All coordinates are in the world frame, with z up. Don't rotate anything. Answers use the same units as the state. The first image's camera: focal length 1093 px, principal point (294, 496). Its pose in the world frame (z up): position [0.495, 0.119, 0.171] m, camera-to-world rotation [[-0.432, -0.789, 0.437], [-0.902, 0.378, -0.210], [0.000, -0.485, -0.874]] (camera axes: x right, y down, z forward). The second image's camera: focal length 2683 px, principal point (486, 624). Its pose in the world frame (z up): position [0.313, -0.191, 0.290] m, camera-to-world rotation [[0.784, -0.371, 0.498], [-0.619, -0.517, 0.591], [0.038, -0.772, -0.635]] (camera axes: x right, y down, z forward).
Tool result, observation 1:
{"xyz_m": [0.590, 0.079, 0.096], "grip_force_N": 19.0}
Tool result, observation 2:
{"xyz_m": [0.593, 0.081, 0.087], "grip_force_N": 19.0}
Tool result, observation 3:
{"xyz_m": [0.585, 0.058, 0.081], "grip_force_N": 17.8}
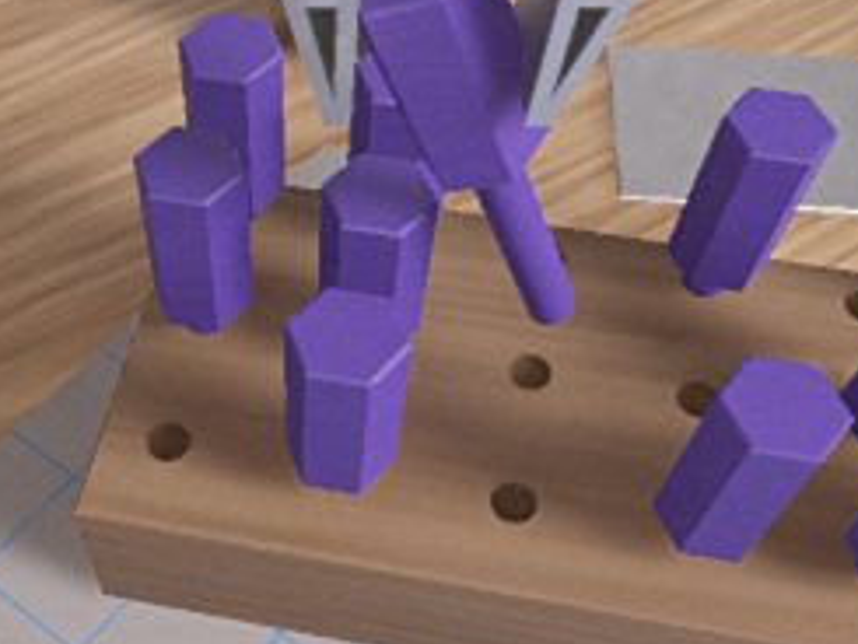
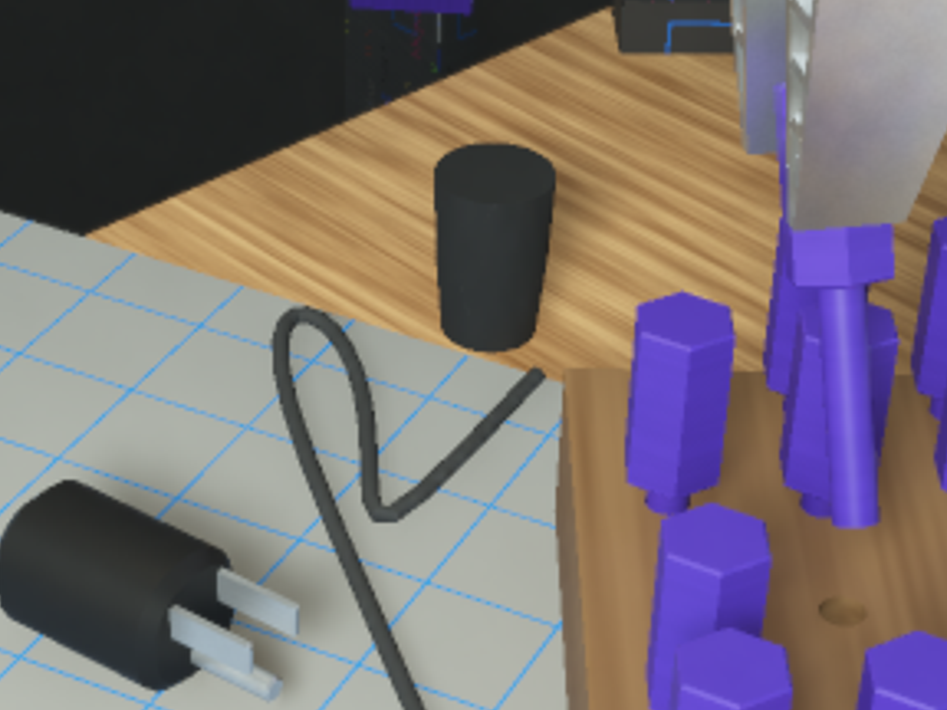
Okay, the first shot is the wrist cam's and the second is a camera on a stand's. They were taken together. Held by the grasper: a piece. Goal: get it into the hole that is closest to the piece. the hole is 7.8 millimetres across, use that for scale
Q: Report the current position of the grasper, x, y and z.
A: [0.585, 0.058, 0.081]

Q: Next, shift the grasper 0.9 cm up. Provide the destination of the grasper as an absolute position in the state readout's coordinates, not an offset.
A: [0.585, 0.058, 0.090]
